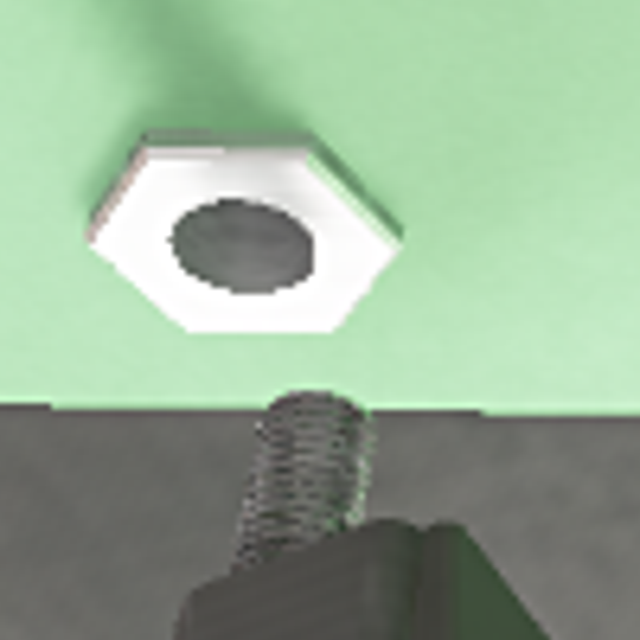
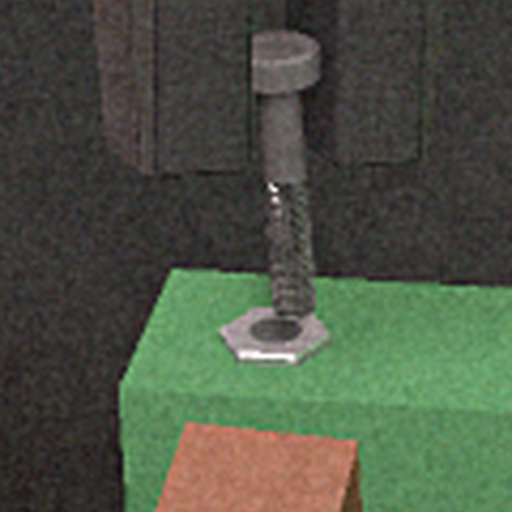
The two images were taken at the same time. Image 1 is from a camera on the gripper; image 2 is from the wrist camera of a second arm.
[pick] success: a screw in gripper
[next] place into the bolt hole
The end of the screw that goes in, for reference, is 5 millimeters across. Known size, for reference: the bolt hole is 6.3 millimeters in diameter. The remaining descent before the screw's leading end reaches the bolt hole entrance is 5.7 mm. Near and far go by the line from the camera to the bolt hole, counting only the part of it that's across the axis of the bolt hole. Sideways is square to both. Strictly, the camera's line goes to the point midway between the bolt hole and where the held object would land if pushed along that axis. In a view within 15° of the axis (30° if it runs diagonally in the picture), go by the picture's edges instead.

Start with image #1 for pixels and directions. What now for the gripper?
Swing the screw's rear end 2.8° to the right, pivoting on its tip. Shift the screw 4.1 mm to the left and 4.5 mm toward the viewer. Then guide it straight in.
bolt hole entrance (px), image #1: (243,248)
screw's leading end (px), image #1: (319,422)
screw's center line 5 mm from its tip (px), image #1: (303,509)
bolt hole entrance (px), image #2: (275,330)
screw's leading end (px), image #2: (294,311)
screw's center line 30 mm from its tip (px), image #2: (276,67)
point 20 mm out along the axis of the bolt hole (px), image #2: (271,177)
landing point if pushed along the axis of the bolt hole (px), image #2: (295,354)
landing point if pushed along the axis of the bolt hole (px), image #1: (331,327)
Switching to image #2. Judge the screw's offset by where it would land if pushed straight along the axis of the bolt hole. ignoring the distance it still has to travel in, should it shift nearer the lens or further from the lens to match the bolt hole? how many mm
further from the lens, 5.6 mm
